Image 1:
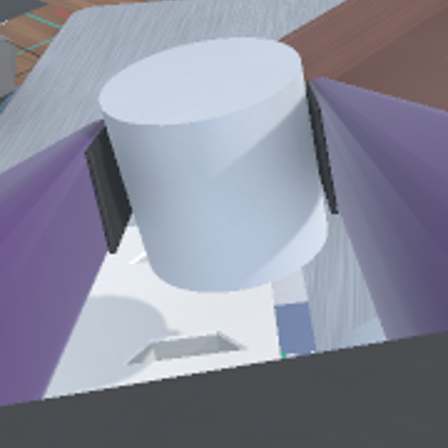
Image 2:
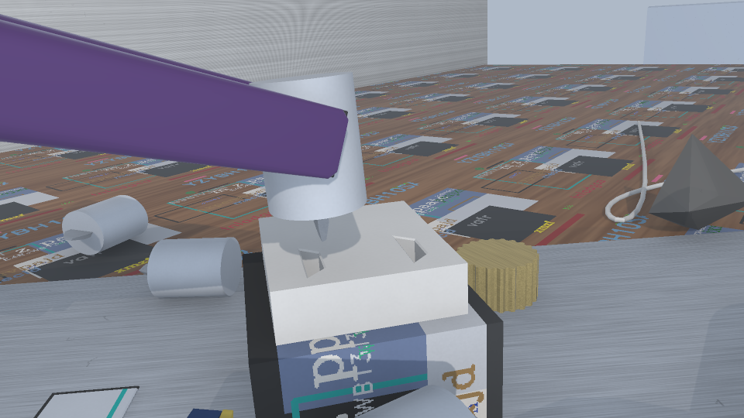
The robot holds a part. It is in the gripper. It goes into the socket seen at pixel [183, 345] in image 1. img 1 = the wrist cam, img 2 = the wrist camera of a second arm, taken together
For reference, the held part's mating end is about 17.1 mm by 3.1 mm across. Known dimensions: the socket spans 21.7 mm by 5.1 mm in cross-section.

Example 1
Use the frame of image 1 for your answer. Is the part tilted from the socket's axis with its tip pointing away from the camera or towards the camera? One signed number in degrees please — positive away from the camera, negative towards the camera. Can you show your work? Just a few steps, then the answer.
Tip at (246, 281)
30 mm back along its center line: (213, 141)
If it were straight, that would be at (223, 135)
The difference has a component of 3.3 px towards the camera
At about 3.09 px/mm, that's 3.3 / 3.09 = 1.1 mm
Its back end leans asin(1.1 / 30) = 2° that way, so its tip points away from the camera
Answer: 2
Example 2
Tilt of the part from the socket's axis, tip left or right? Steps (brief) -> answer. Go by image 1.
Tip at (246, 281)
30 mm back along its center line: (213, 141)
If it were straight, that would be at (223, 135)
The difference has a component of 10.8 px left
At about 6.28 px/mm, that's 10.8 / 6.28 = 1.7 mm
Its back end leans asin(1.7 / 30) = 3° that way, so its tip points right
Answer: right
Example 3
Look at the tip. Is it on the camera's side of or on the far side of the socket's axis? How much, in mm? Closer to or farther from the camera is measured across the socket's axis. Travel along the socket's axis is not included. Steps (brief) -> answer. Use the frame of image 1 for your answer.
Image 1: tip at (246, 281), socket at (183, 345)
Image 2: tip at (322, 237), socket at (312, 260)
Let g be the gap along the axis, d the offset away from image 1's camera, and s the offset to the right in image 1
s ≈ 13.3 mm
In image 1 it looks 8.4 mm out along the axis: 0.74 g + 0.67 d - 0.04 s = 8.4
In image 2 it looks 3.2 mm across the axis (right is positive): 0.98 d + 0.19 s = 3.2
Solving: g = 11.4 mm, d = 0.7 mm
Answer: 0.7 mm to the far side
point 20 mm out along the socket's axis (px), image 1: (164, 259)
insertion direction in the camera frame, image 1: [0.14, 0.84, 0.52]
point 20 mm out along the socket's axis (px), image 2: (306, 194)
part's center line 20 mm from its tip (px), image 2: (312, 163)
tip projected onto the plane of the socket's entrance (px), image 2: (326, 277)
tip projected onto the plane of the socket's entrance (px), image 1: (254, 329)
